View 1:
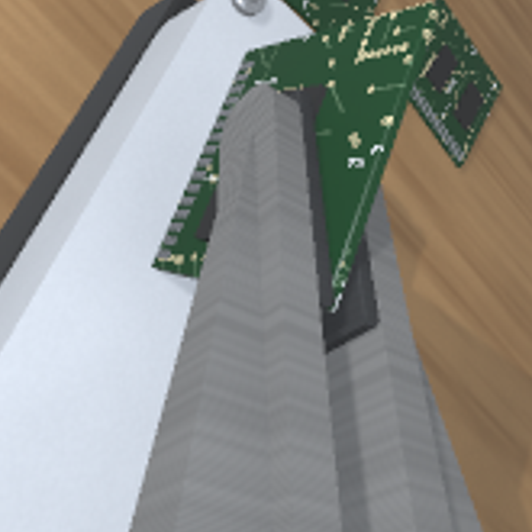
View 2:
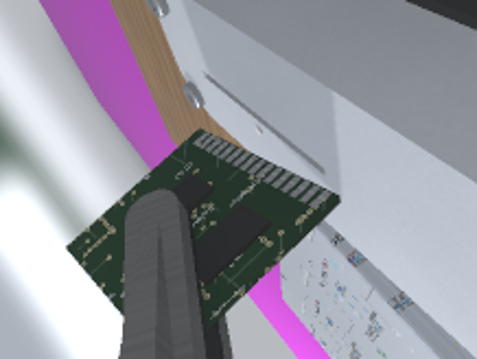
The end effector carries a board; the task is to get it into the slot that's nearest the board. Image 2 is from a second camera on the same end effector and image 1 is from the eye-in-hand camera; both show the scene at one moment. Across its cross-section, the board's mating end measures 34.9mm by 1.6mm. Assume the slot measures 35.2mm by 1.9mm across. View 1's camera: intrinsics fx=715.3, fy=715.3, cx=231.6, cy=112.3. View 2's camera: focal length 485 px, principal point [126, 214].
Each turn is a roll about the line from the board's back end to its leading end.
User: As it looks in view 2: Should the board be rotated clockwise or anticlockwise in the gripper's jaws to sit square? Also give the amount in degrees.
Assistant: Anticlockwise, 3 degrees
